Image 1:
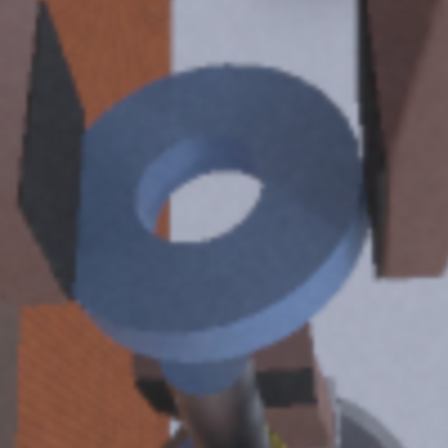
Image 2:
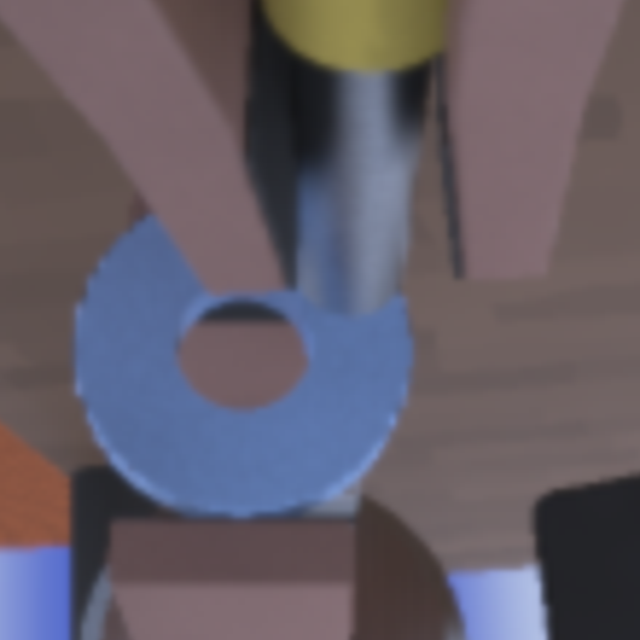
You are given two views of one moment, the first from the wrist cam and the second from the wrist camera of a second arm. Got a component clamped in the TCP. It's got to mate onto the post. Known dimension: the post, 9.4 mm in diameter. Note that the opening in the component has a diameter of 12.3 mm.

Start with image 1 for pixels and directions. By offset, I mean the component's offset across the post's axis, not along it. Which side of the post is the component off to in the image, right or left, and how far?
Right, 4 mm

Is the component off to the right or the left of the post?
It's off to the right.

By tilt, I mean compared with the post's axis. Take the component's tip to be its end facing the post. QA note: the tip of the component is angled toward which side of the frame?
Right

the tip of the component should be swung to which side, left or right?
left

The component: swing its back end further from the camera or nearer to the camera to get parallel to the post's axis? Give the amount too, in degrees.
5° nearer

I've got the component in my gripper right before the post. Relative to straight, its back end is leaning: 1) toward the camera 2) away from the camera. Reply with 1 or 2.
2

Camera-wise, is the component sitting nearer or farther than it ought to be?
farther
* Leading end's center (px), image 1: (214, 222)
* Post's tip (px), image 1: (204, 353)
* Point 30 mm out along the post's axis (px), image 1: (155, 197)
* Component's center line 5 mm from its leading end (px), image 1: (200, 193)
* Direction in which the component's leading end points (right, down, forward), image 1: [0.18, 0.40, 0.90]
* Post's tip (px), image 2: (349, 266)
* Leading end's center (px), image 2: (243, 343)
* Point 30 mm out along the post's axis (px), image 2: (342, 403)
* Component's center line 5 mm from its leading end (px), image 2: (242, 359)
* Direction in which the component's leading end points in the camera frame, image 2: [0.17, -0.24, -0.96]
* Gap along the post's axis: 10 mm
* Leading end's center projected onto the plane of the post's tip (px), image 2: (238, 291)
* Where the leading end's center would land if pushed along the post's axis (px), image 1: (225, 271)
